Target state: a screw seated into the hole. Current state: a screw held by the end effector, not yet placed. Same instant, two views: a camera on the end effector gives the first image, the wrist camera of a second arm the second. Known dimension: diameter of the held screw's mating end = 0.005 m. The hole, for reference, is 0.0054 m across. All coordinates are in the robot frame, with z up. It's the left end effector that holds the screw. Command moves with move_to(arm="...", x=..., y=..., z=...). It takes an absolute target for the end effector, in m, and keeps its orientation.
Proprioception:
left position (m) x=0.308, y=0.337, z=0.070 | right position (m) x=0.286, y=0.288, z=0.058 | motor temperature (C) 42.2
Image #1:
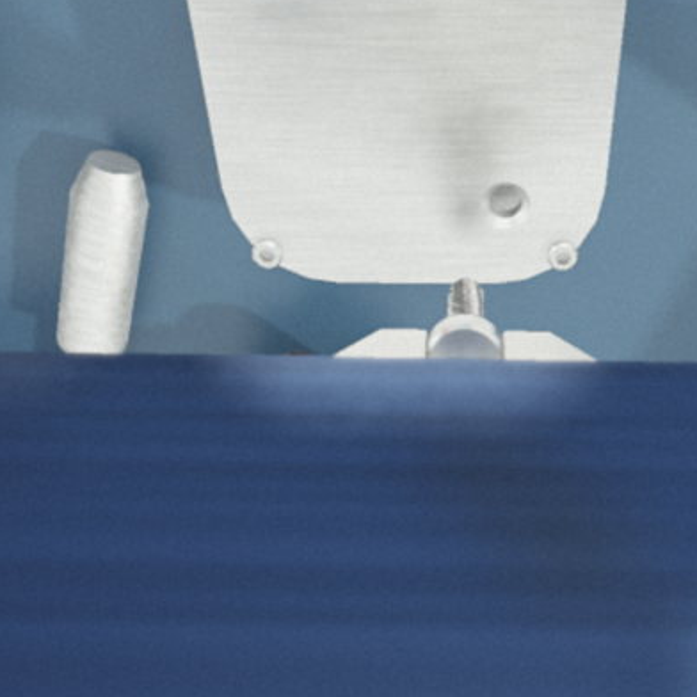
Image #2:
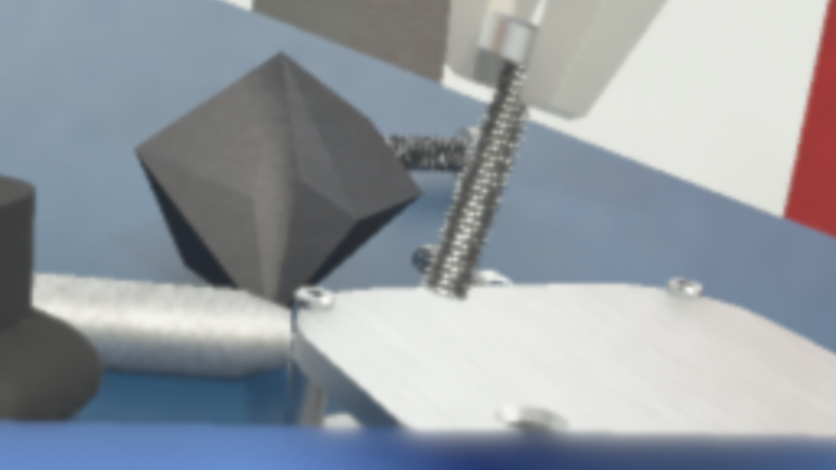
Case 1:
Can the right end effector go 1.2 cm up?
move_to(arm="right", x=0.286, y=0.288, z=0.070)

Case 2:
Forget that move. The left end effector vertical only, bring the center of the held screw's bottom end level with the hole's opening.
move_to(arm="left", x=0.308, y=0.337, z=0.058)
